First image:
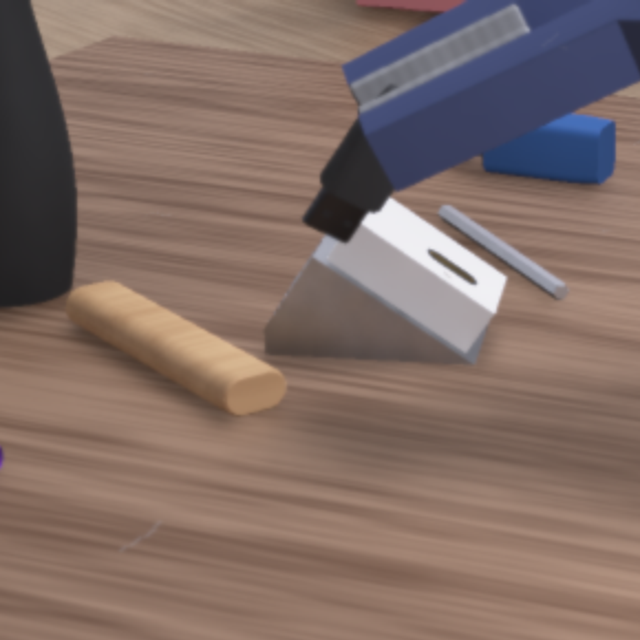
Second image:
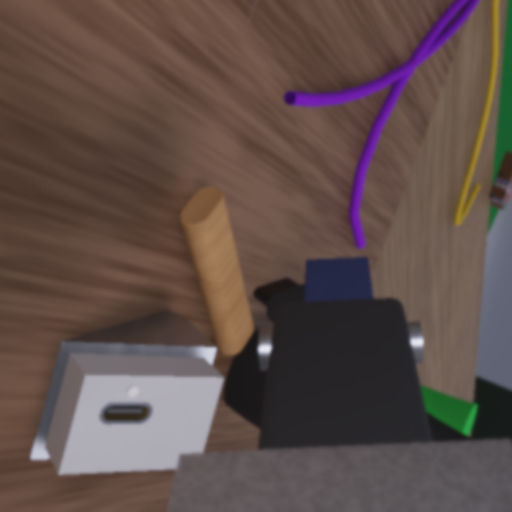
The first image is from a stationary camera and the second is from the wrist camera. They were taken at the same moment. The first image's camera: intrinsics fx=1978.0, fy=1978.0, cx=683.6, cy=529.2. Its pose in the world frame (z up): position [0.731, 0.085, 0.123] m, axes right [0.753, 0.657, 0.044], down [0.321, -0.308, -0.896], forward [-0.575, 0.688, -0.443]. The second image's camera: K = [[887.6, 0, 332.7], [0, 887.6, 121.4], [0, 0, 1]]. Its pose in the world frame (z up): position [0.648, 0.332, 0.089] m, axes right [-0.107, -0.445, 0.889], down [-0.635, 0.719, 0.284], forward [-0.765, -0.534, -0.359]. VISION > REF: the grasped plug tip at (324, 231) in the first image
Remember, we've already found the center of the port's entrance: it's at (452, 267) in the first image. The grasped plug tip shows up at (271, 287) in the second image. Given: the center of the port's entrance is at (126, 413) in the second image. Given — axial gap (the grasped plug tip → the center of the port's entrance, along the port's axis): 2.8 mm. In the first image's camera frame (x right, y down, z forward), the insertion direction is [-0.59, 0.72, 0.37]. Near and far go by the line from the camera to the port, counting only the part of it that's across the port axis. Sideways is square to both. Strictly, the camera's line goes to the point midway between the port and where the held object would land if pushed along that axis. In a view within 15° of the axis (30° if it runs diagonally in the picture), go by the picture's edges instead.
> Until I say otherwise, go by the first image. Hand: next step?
Turn the grasped plug 22 degrees clockwise, as seen from its back end. Move the grasped plug 20 mm right and 27 mm farther from the camera. Then guide it straight in.
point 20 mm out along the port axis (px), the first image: (518, 173)
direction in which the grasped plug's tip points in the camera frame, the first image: [-0.59, 0.71, 0.39]
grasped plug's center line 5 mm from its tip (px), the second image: (285, 297)
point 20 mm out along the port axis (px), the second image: (170, 474)
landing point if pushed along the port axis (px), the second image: (264, 282)
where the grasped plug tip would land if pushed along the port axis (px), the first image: (315, 245)
